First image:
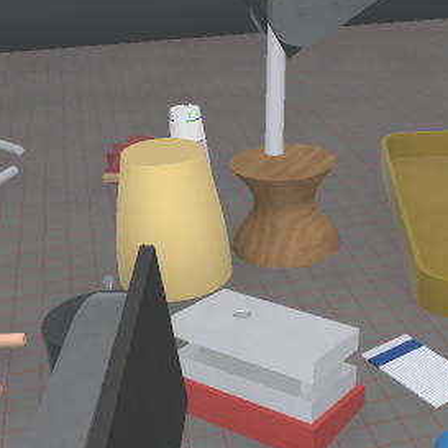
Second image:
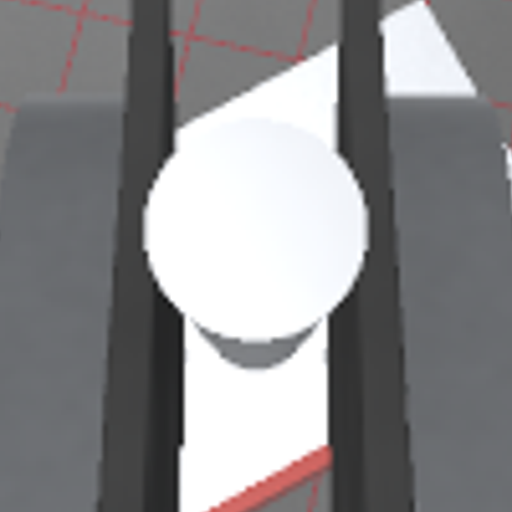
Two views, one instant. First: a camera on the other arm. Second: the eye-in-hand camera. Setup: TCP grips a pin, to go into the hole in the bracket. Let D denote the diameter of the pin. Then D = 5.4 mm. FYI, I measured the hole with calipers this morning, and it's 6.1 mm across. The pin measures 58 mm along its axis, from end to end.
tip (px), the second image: (255, 319)
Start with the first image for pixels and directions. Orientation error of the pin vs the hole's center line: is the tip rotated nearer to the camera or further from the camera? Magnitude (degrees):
0 degrees
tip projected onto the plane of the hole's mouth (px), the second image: (255, 345)
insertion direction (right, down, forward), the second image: [0.00, 0.20, 0.98]
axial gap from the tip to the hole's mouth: 55.0 mm
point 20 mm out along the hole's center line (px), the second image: (327, 230)
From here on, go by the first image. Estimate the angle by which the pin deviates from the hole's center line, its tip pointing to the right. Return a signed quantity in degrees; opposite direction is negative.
0
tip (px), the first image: (273, 153)
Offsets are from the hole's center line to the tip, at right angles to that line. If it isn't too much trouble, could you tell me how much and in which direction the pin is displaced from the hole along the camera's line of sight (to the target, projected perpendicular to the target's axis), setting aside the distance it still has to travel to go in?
1.2 mm toward the camera
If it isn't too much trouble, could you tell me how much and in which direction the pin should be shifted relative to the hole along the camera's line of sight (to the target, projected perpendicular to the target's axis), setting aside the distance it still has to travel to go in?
1.2 mm away from the camera
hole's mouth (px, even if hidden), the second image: (319, 250)
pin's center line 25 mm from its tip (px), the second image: (255, 295)
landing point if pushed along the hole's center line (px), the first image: (269, 316)
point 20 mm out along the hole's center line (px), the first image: (242, 257)
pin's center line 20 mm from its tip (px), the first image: (275, 87)
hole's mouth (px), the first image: (242, 314)
